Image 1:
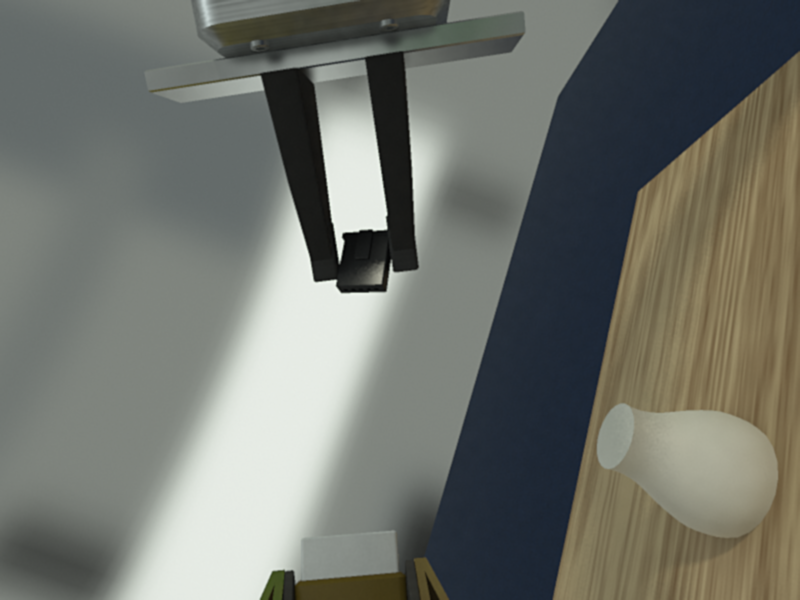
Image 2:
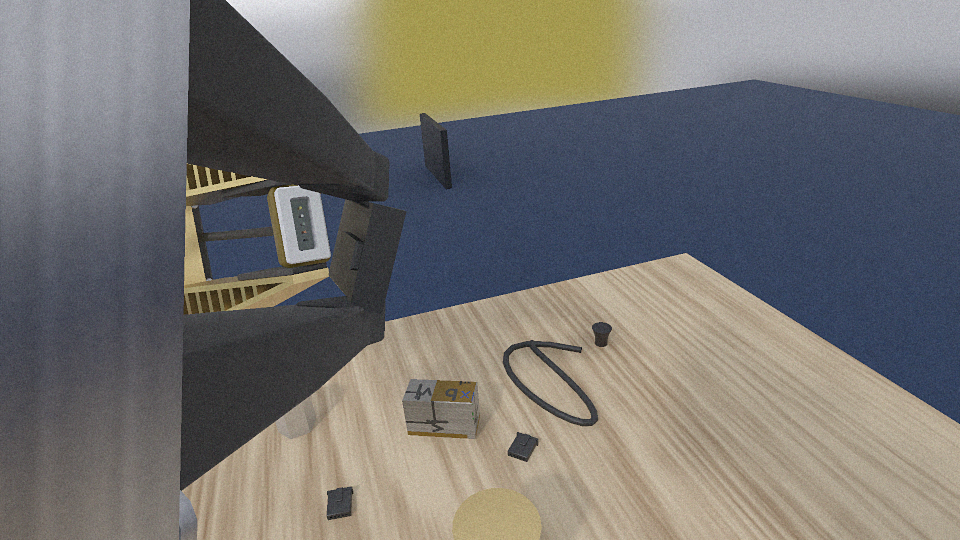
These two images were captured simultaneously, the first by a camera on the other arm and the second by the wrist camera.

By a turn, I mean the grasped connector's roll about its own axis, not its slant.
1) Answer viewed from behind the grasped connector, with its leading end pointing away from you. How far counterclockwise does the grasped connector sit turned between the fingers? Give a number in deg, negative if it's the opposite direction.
-9
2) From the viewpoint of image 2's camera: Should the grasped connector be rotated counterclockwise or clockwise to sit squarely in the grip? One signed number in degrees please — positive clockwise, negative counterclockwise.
-9
